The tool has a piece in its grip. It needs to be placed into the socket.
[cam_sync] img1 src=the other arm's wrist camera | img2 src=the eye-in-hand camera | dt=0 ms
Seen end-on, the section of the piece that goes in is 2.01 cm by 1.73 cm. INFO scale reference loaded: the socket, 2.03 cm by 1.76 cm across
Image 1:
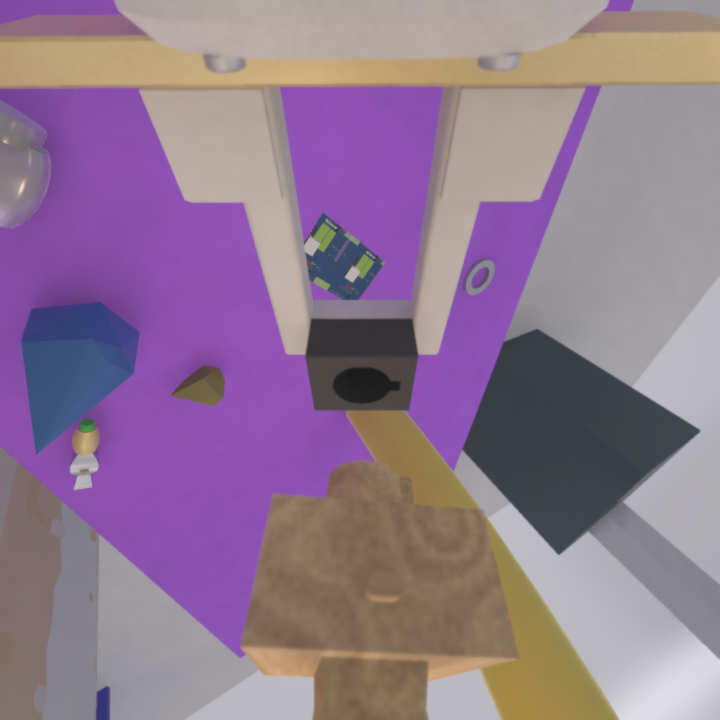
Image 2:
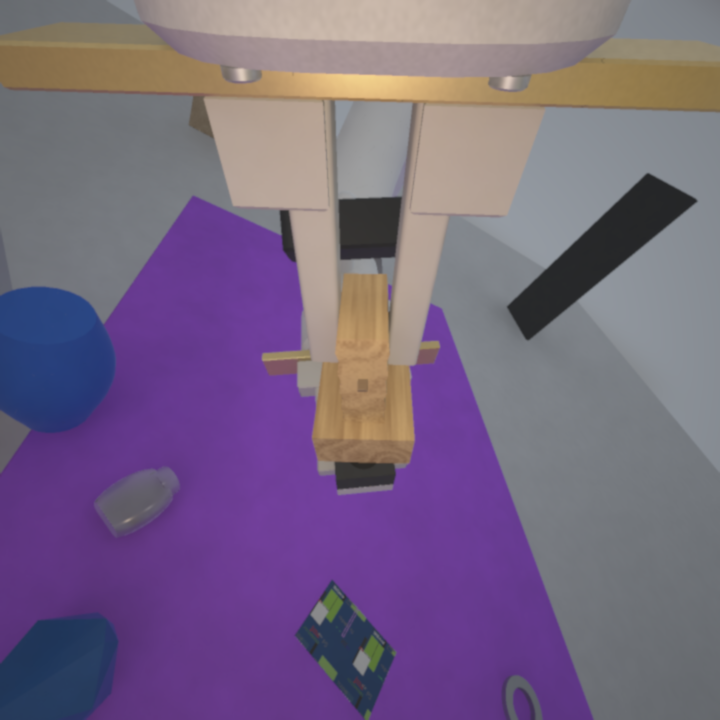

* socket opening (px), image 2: (363,453)
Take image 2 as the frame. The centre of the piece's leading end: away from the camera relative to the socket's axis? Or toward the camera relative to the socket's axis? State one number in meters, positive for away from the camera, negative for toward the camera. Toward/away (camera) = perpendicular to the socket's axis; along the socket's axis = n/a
-0.0007
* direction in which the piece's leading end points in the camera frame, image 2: [0.02, 0.65, 0.76]
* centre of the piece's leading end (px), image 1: (363,478)
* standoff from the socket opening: 0.0283 m
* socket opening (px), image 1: (361,386)
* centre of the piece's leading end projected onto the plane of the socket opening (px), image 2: (364,454)
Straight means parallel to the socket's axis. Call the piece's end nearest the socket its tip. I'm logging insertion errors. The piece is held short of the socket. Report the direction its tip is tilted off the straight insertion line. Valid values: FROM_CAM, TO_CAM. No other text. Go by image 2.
TO_CAM
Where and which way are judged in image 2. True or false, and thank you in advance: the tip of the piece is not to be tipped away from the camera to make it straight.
False
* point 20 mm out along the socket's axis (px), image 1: (361,445)
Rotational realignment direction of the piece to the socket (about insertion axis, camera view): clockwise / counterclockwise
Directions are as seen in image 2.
counterclockwise
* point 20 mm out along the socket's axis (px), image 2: (363,436)
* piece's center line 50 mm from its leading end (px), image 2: (364,361)
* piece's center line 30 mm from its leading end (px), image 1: (361,635)
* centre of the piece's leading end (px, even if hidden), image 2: (365,430)
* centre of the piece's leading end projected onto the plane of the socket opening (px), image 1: (363,387)
